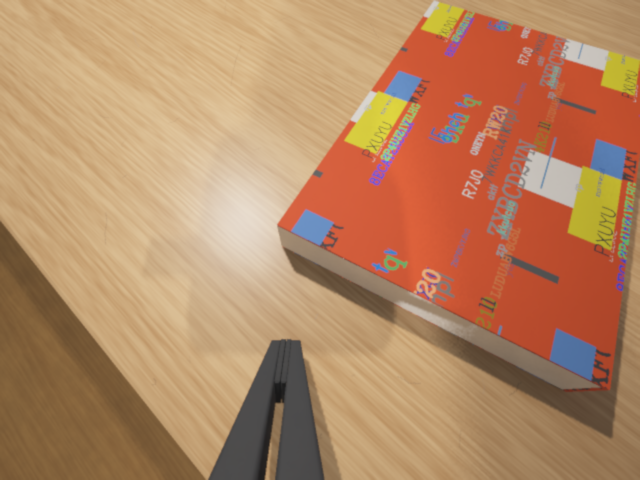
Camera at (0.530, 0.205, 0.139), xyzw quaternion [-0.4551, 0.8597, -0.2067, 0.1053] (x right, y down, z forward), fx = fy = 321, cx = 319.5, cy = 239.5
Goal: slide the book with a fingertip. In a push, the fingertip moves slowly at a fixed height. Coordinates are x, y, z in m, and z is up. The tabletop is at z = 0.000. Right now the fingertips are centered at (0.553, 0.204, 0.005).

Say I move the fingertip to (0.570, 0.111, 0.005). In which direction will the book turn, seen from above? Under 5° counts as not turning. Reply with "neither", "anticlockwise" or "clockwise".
neither

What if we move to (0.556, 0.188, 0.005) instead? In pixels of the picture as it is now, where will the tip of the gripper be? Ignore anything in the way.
(316, 318)

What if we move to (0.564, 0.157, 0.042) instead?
(377, 224)
